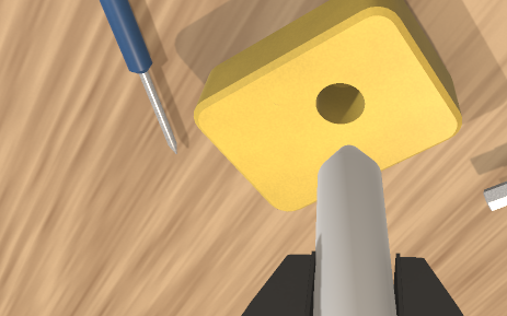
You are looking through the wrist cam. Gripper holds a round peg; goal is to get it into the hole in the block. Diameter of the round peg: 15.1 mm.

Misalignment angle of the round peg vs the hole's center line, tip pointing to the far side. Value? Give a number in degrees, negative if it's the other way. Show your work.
If it were straight, the round peg would be seen about 38° from end-on
It's seen about 38° from end-on
Its rear end leans 38 - 38 = 0°
So: 0

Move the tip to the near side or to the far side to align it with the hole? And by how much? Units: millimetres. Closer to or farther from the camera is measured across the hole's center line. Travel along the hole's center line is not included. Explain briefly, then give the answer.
Tip at (348, 154), hole at (340, 104)
Gap along the axis ≈ 38.6 mm
Pushed straight in, it lands at (350, 74)
Its miss has a component of 29.9 px to the near side
Scale that way ≈ 2.76 px/mm
Offset = 29.9 / 2.76 = 10.8 mm
So: Far side, 10.8 mm

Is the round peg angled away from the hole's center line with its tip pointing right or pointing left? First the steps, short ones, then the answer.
Tip at (348, 154)
30 mm back along its center line: (352, 244)
If it were straight, that would be at (346, 245)
The difference has a component of 5.7 px right
At about 4.89 px/mm, that's 5.7 / 4.89 = 1.2 mm
Its rear end leans asin(1.2 / 30) = 2° that way, so its tip points left
So: Left

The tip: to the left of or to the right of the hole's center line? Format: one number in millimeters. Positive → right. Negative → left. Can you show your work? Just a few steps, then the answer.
Tip at (348, 154), hole at (340, 104)
Gap along the axis ≈ 38.6 mm
Pushed straight in, it lands at (350, 74)
Its miss has a component of 9.3 px right
Scale that way ≈ 3.27 px/mm
Offset = 9.3 / 3.27 = 2.8 mm
So: +2.8

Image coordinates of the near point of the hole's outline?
(341, 83)

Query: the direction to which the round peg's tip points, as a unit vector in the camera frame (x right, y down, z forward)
[-0.04, -0.54, 0.84]

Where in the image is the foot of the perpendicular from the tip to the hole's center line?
(336, 186)
